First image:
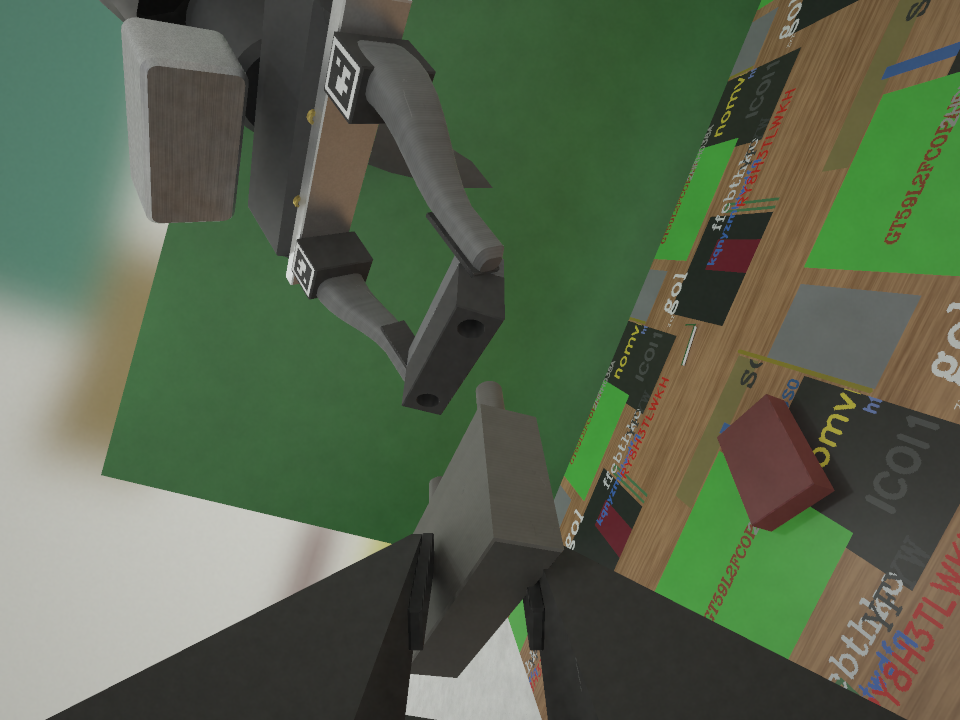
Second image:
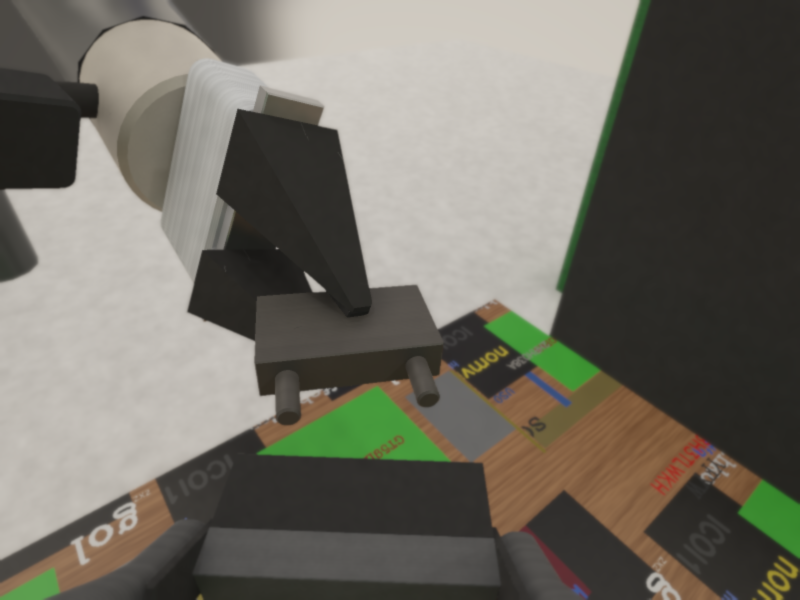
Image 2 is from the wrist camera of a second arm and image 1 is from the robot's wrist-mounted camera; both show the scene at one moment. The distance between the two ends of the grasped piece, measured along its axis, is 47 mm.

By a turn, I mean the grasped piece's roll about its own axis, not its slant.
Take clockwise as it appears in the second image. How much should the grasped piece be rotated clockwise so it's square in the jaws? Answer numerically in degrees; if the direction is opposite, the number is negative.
21
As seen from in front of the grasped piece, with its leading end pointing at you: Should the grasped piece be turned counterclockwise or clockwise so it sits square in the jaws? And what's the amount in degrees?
Clockwise, 21°
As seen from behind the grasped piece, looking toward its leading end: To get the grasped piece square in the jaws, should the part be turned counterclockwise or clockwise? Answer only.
Counterclockwise
